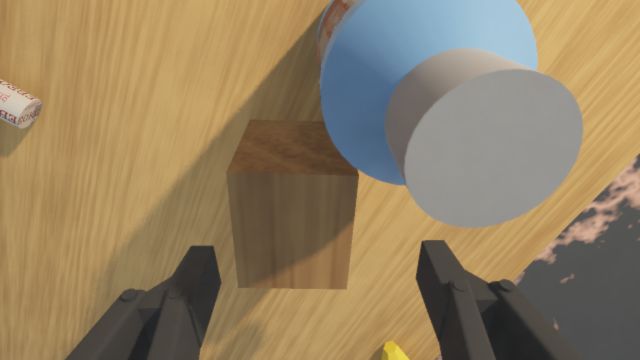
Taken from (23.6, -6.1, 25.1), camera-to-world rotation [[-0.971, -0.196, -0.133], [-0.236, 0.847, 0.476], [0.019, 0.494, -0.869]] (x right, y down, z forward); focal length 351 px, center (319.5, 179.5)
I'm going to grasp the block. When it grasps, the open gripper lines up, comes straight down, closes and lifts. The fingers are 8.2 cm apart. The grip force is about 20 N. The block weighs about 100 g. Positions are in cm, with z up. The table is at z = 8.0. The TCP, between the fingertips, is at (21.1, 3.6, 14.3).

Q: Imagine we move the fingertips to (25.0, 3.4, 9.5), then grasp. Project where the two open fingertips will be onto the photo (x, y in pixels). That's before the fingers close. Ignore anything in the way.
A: (163, 183) and (324, 179)

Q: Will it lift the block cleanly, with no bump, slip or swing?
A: No.
